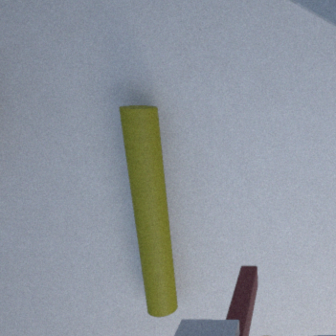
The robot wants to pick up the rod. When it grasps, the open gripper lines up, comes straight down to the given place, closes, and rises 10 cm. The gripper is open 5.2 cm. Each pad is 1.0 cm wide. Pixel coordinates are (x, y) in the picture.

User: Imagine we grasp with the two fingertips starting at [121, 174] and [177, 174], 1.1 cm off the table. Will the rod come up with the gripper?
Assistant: Yes
